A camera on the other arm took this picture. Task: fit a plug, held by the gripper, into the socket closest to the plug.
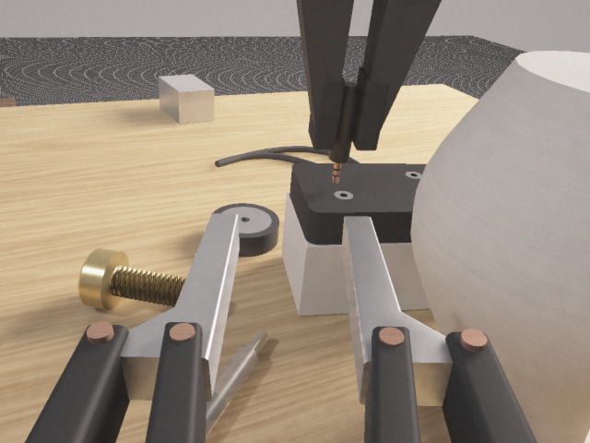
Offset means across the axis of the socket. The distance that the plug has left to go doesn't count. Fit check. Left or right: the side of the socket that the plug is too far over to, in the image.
Left

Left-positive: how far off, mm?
5.4 mm

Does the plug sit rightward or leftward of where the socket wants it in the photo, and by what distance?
Leftward, 5.4 mm

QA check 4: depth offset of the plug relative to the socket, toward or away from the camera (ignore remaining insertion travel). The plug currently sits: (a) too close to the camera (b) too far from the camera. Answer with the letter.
b

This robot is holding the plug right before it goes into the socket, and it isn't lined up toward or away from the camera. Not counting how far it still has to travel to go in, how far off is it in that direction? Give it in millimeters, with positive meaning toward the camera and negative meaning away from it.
-4.2 mm

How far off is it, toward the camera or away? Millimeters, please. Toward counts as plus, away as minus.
-4.2 mm

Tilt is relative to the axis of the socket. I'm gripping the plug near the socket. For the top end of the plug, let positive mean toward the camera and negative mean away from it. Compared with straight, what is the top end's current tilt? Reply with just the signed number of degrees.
6

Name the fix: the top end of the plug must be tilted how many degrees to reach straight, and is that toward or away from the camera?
6 degrees away from the camera

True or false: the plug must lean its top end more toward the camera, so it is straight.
False
